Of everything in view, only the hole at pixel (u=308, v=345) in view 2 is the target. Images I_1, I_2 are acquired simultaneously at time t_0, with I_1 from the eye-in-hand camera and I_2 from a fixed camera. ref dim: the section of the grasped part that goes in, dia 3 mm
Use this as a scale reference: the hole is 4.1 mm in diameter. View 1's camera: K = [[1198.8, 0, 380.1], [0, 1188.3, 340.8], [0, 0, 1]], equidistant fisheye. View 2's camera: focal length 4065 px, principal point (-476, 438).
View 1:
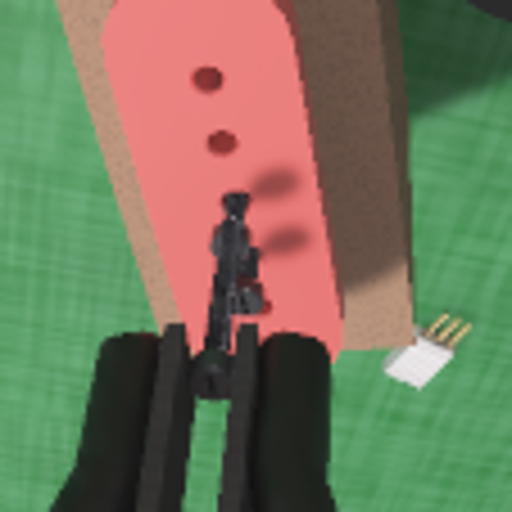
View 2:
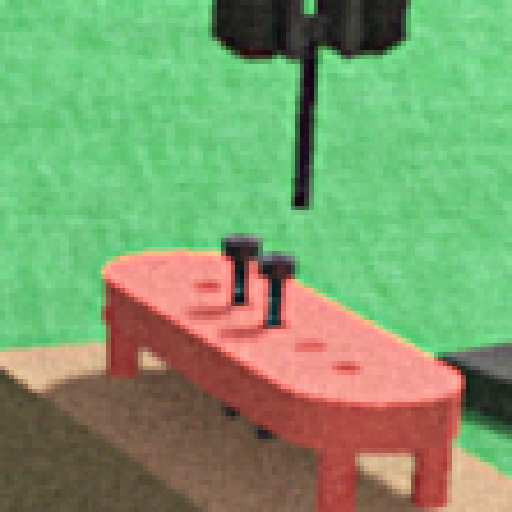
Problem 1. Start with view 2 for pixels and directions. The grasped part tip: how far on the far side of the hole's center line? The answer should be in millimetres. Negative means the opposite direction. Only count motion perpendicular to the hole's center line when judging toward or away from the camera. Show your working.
View 2: leading end at (300, 208), hole at (308, 345)
View 1: leading end at (233, 223), hole at (222, 144)
Let g be the gap along the axis, d the offset away from view 2's camera, and s the offset to the right in view 2
s ≈ -2.1 mm
In view 2 it looks 18.2 mm out along the axis: 0.96 g + 0.28 d = 18.2
In view 1 it looks 9.3 mm out along the axis: 0.61 g + 0.78 d - 0.14 s = 9.3
Solving: g = 20.2 mm, d = -4.2 mm
Answer: -4.2

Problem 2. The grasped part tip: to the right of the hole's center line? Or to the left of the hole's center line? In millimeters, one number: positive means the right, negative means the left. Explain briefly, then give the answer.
Leading end at (300, 208), hole at (308, 345)
Gap along the axis ≈ 20.2 mm
Pushed straight in, it lands at (292, 353)
Its miss has a component of 15.8 px to the left
Scale that way ≈ 7.58 px/mm
Offset = 15.8 / 7.58 = 2.1 mm
Answer: -2.1

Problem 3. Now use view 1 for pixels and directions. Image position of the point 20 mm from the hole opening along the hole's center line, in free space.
(207, 242)

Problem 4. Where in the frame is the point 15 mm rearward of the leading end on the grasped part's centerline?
(221, 312)

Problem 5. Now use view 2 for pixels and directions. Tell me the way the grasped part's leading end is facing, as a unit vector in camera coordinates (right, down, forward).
[0.00, 0.95, 0.30]

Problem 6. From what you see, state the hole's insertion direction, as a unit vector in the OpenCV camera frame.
[0.00, 0.95, 0.30]

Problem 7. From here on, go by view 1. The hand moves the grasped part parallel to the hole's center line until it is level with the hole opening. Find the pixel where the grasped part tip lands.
(247, 124)

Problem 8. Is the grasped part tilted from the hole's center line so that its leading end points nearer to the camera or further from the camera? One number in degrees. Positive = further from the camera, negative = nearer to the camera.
0
